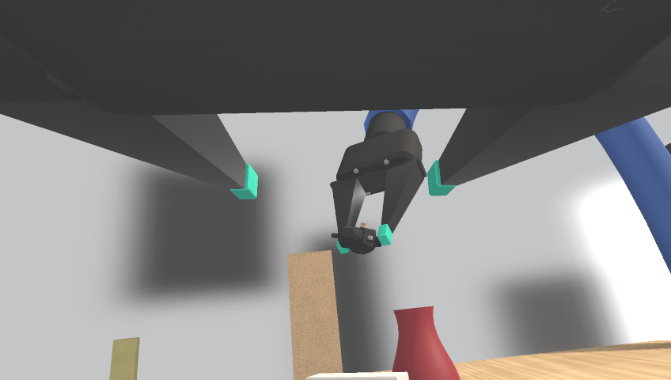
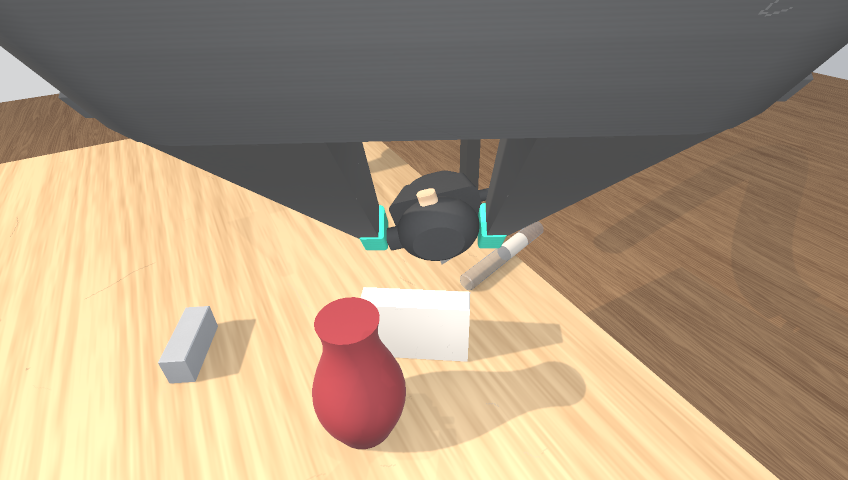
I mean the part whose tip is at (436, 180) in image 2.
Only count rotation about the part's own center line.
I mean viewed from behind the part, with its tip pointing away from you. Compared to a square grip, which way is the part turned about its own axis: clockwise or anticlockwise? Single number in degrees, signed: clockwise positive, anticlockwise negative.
-15
